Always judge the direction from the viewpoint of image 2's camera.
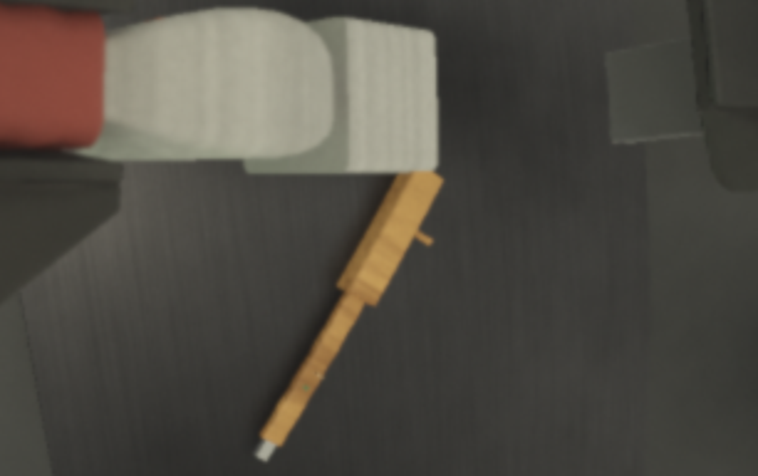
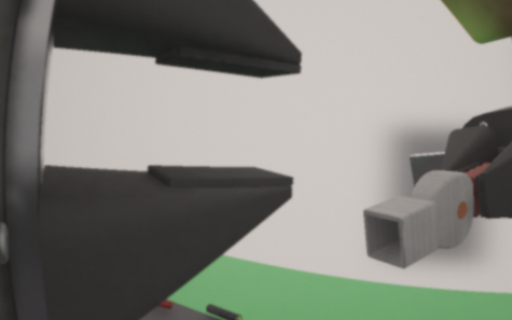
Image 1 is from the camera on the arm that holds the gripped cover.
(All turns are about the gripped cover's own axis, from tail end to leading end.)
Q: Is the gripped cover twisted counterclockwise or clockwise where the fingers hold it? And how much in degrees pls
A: Clockwise, 6°

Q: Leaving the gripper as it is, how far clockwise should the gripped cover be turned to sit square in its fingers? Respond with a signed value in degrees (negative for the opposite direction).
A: -6
